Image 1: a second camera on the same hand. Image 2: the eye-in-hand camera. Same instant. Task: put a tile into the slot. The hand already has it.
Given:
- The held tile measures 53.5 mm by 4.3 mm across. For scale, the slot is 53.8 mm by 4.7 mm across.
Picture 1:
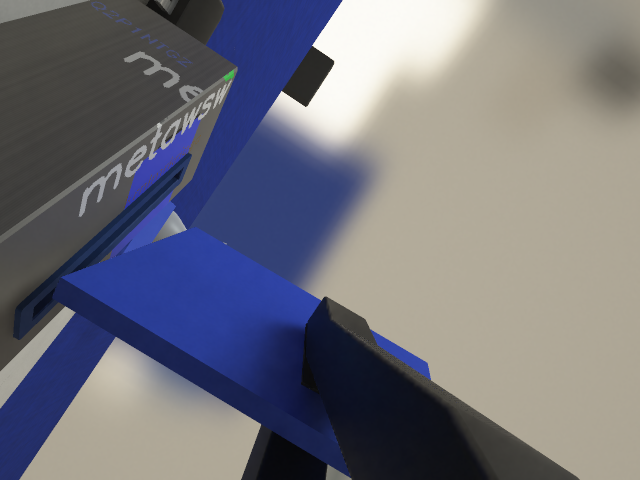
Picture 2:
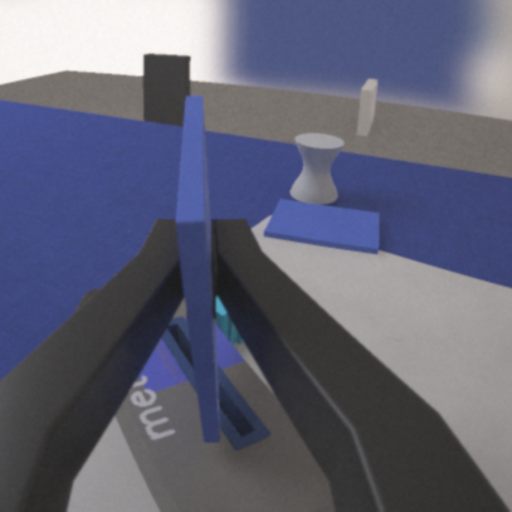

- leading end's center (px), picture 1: (141, 252)
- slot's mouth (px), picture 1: (122, 229)
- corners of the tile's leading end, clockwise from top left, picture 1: (59, 276), (195, 226), (188, 239), (50, 297)
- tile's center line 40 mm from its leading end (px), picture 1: (292, 342)
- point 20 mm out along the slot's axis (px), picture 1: (198, 274)
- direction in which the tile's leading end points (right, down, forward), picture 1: [-0.86, -0.50, 0.04]
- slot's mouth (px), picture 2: (205, 374)
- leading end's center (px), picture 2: (210, 366)
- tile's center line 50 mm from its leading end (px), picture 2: (200, 244)
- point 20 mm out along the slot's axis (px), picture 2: (206, 330)
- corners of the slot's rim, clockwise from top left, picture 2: (166, 326), (178, 323), (255, 430), (241, 436)
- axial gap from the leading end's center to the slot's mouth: 7 mm
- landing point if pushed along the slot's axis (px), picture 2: (209, 379)
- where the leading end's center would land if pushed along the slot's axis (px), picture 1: (114, 237)

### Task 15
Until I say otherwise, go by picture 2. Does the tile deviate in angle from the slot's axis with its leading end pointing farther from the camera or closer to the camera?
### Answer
farther

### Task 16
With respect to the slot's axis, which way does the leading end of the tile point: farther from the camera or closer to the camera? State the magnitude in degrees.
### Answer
farther, 9°

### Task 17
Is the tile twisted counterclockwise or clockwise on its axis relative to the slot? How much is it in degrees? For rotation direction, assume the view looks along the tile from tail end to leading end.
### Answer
clockwise, 26°

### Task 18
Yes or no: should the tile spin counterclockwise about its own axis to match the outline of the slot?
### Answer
yes

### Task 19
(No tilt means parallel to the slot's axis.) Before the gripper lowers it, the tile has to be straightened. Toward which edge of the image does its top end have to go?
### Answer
Right

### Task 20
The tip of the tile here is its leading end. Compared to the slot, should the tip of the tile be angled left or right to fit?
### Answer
Left.

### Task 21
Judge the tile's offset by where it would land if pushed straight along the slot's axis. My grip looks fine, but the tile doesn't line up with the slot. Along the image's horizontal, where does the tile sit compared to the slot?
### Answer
To the right of it.

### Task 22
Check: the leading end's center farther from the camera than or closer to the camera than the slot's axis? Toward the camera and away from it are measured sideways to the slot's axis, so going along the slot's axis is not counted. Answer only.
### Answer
closer

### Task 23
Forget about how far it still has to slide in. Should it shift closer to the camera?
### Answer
No

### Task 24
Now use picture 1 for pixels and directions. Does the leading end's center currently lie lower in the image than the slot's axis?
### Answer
yes

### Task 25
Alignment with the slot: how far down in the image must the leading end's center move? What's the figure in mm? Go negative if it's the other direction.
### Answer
-2
